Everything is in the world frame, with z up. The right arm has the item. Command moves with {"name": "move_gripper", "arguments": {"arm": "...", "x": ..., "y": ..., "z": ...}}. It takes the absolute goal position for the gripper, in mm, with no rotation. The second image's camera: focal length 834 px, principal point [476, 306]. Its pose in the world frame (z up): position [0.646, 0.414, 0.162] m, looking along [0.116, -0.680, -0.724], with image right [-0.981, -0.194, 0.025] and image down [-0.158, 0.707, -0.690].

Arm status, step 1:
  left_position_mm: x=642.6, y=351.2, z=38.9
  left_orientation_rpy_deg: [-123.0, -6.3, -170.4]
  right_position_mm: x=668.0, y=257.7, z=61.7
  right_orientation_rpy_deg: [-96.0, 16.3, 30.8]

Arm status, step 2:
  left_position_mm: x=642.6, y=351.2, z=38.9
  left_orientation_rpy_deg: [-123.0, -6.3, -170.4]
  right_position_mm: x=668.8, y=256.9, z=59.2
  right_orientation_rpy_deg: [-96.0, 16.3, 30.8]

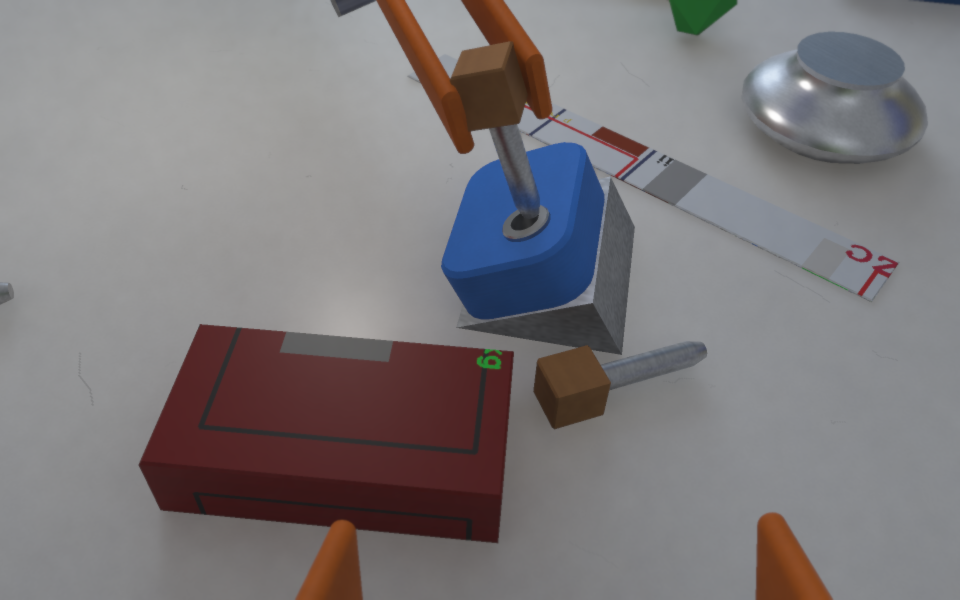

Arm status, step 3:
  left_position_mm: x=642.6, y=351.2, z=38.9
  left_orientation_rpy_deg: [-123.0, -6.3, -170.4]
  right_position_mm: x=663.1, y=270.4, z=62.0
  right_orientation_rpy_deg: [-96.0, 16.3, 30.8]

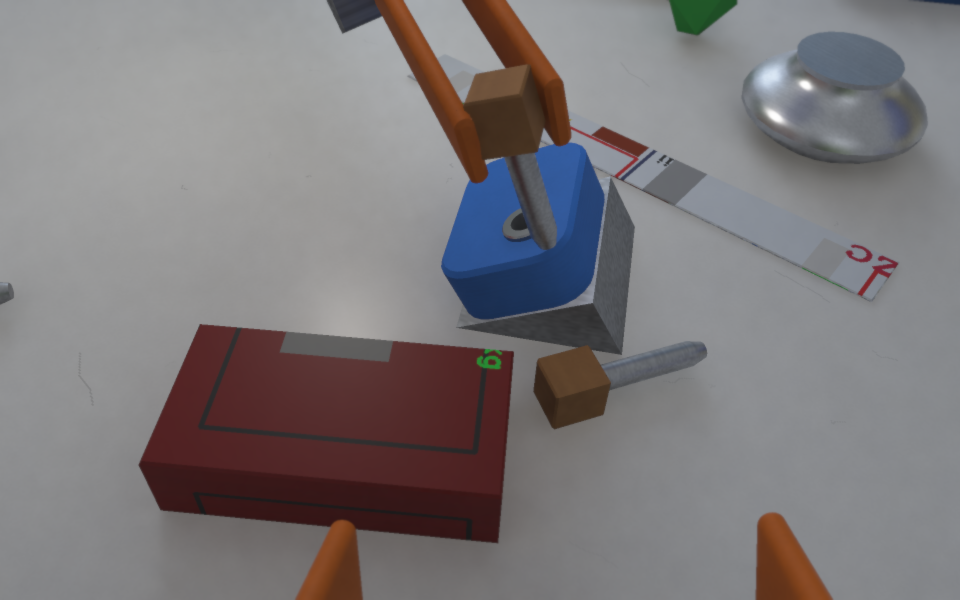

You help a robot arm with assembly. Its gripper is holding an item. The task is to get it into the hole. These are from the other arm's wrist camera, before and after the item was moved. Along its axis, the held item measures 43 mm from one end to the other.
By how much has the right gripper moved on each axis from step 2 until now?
x=-5.7, y=13.5, z=2.8
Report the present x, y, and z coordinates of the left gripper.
x=642.6, y=351.2, z=38.9
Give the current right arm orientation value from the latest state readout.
[-96.0, 16.3, 30.8]
